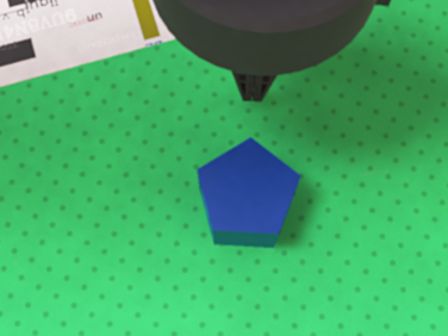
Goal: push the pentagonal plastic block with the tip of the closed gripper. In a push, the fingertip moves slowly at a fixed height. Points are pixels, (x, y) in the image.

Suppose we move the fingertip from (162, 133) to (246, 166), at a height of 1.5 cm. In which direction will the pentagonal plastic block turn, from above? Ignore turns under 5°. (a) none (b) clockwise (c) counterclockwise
b
